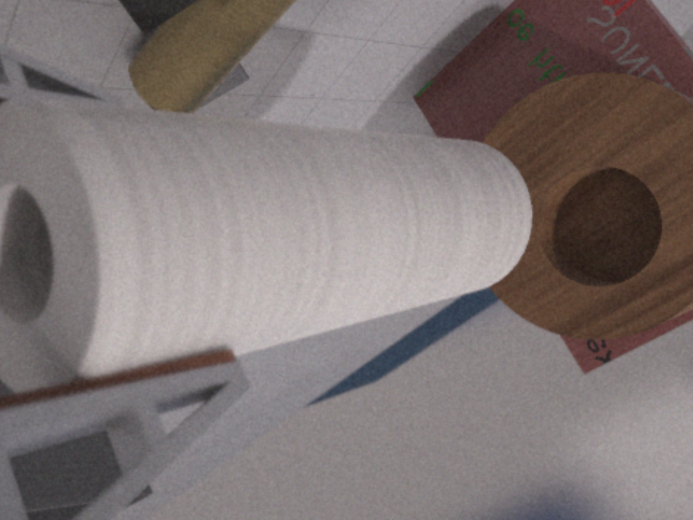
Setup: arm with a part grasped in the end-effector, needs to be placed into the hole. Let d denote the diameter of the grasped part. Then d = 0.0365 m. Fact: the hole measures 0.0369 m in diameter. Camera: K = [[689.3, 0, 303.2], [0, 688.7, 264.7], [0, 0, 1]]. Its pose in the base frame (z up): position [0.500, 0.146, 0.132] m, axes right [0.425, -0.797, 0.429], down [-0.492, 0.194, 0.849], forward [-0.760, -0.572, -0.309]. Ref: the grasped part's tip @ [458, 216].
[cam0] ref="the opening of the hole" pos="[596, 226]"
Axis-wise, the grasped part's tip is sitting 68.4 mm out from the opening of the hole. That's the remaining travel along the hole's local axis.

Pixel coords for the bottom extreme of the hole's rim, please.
[598, 286]

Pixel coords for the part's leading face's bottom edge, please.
[462, 291]

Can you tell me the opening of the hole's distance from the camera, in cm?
23.0 cm

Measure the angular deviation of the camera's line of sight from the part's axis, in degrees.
27

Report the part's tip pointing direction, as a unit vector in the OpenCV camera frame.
[0.64, -0.09, 0.76]

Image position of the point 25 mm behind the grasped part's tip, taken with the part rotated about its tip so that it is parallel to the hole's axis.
[399, 218]

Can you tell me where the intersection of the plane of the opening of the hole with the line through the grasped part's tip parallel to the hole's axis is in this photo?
[567, 213]

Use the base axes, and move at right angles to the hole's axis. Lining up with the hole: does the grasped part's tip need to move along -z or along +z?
+z

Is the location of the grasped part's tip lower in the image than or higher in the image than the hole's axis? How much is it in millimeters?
4.7 mm higher

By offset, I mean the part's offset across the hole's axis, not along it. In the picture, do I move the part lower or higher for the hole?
Move it lower in the picture.

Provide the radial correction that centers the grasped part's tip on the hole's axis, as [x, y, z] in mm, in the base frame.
[4.8, -1.2, 8.5]

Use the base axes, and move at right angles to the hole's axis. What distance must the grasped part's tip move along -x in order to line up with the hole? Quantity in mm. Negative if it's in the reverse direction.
-4.8

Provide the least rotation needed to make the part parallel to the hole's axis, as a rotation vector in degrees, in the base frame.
[-2, 1, 1]

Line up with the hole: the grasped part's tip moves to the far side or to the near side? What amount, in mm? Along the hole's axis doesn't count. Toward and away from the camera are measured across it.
8.6 mm to the near side

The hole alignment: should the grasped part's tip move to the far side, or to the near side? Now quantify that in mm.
8.6 mm to the near side

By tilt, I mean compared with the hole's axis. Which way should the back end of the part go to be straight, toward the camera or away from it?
Away from the camera, by 2°.
